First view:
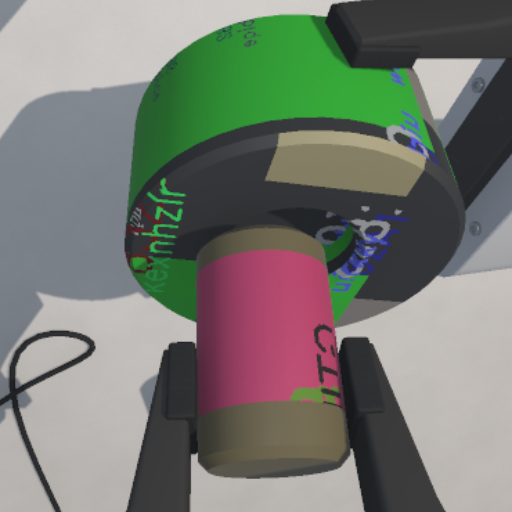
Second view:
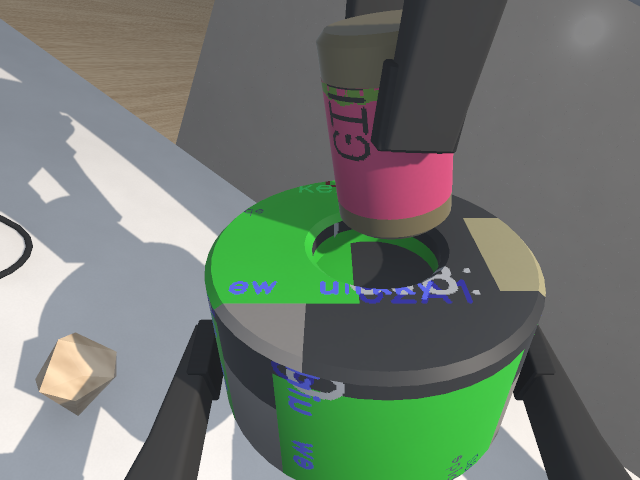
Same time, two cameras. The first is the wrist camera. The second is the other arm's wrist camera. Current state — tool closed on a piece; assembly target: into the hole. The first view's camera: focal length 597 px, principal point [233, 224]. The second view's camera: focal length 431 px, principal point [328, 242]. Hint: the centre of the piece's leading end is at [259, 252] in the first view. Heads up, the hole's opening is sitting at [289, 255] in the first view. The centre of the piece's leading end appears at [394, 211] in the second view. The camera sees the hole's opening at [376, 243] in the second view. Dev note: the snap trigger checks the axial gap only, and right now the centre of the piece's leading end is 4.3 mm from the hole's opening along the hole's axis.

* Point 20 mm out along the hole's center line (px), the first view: [297, 323]
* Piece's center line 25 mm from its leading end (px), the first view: [266, 350]
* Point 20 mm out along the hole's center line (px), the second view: [380, 176]
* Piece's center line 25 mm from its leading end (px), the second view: [390, 129]
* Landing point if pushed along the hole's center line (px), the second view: [393, 224]
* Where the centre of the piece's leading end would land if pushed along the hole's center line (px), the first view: [258, 238]
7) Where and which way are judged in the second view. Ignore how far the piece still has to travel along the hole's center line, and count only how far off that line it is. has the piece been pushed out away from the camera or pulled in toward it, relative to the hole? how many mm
pushed out away from the camera, 10.7 mm
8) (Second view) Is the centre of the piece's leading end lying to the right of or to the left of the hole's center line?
Right
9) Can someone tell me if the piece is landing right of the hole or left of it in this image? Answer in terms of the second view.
It's landing right of it.
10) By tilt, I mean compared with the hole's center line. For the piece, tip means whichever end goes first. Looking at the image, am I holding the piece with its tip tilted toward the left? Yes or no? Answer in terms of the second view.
No
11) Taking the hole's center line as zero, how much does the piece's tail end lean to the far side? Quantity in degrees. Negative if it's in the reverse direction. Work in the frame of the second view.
-3
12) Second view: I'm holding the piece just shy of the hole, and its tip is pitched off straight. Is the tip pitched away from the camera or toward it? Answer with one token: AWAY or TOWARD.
AWAY
